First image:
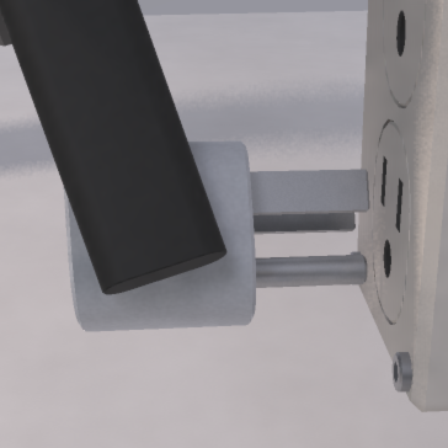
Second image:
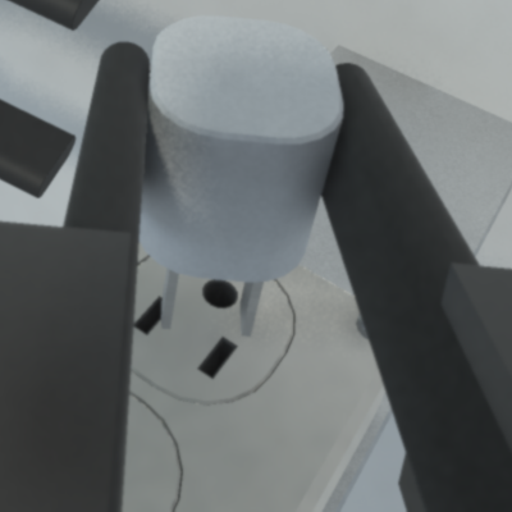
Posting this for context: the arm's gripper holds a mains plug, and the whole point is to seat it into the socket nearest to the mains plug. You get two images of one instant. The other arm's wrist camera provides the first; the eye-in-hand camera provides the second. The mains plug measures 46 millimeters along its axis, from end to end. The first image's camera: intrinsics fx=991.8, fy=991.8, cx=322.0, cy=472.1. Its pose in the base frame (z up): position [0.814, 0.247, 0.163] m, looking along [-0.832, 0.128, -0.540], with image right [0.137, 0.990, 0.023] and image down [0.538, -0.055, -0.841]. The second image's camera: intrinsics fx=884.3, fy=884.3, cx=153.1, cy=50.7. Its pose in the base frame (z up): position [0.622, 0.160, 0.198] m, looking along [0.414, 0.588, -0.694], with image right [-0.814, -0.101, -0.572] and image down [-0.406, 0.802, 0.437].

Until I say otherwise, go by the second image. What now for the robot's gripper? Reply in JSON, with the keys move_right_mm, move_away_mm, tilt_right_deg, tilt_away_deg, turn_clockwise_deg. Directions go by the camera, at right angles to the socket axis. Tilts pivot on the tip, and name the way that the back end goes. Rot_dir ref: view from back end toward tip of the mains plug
{"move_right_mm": 0.2, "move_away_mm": -1.3, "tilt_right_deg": 1, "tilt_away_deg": 0, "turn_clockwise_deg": 32}

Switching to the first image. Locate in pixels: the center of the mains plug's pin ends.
[363, 233]

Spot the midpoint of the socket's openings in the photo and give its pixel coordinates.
[389, 224]

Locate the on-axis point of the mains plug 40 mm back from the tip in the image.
[112, 240]

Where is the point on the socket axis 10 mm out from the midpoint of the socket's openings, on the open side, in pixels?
[328, 225]

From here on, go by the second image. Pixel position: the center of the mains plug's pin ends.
[205, 292]

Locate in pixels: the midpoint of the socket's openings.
[201, 315]

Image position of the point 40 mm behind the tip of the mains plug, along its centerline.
[239, 104]

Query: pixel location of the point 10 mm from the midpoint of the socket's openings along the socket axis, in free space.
[210, 276]

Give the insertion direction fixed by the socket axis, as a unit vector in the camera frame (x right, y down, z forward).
[-0.10, 0.80, 0.59]

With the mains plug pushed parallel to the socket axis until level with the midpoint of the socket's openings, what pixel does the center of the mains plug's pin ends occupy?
[201, 309]

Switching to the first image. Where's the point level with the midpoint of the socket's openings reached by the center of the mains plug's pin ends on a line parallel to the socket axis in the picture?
[389, 232]
